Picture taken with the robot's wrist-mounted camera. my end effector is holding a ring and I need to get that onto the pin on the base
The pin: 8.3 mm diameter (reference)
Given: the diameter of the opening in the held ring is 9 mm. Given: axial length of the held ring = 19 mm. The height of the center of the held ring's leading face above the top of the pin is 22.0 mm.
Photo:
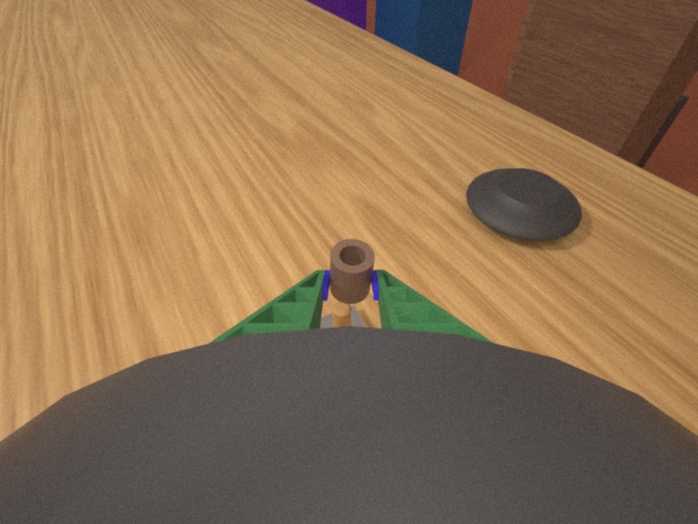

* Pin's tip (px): (341, 306)
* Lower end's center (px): (349, 287)
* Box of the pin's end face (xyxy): [334, 301, 348, 312]
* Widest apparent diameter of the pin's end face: 14 px
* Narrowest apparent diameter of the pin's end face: 12 px
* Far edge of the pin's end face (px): (341, 301)
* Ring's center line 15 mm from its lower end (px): (351, 262)
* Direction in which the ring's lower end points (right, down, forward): [-0.05, 0.63, 0.77]
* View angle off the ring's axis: 35.4°
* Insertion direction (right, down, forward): [0.00, 0.68, 0.74]
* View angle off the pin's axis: 35.6°
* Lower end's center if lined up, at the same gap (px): (340, 273)
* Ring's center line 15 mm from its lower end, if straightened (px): (349, 260)

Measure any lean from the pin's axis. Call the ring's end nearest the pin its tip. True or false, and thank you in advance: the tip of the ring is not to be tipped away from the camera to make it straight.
True

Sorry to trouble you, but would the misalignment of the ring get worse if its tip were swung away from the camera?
Yes

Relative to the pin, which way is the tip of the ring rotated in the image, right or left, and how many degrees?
Left, 2.8 degrees

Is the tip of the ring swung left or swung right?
It's swung left.

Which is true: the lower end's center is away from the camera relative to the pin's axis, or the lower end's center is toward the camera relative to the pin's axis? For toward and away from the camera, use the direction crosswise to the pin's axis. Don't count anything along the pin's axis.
Toward
